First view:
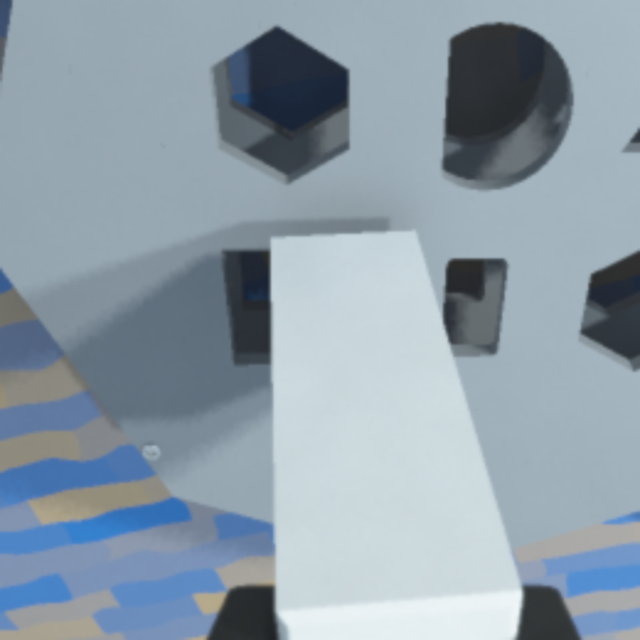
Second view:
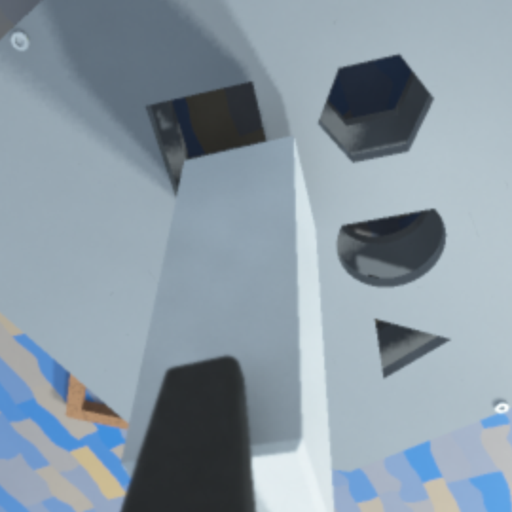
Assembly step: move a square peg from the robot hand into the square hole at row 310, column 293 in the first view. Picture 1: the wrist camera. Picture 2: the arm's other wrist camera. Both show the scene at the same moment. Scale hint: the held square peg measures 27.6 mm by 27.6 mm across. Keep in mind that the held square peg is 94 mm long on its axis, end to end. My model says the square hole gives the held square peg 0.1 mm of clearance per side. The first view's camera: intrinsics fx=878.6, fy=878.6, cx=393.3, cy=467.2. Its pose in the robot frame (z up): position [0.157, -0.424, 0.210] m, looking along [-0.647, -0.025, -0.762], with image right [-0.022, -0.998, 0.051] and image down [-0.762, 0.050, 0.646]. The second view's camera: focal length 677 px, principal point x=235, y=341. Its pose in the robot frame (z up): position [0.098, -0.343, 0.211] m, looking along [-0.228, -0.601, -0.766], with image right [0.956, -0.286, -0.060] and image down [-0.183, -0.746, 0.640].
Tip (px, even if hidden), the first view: x=345, y=295
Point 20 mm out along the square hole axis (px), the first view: x=289, y=361
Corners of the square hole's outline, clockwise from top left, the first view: x=220, y=250, x=357, y=250, x=358, y=364, x=233, y=365
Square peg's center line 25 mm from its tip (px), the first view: x=355, y=364
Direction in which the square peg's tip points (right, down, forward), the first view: [-0.11, -0.65, 0.75]
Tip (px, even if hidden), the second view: x=252, y=194
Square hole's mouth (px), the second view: x=212, y=146
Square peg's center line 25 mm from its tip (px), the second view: x=249, y=251
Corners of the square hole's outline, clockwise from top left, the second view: x=145, y=105, x=252, y=81, x=276, y=183, x=177, y=203
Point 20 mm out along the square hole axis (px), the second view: x=205, y=181
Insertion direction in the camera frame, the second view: [0.06, -0.64, 0.77]
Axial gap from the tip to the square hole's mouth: 8.7 mm
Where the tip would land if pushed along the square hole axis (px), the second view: x=253, y=178
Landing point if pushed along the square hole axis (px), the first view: x=345, y=274
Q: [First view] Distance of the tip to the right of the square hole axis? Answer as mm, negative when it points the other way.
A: 10.7
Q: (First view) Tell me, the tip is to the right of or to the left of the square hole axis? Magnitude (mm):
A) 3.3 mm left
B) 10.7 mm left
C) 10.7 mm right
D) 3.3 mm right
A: C
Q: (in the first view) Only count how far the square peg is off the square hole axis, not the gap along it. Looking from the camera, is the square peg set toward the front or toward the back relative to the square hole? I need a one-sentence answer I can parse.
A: It is set toward the front.
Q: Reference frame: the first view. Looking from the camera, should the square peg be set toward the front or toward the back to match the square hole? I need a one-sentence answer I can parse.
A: It should be set toward the back.
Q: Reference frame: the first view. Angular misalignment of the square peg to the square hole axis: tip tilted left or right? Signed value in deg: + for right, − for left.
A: -4
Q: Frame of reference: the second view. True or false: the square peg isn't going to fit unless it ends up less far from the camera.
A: True
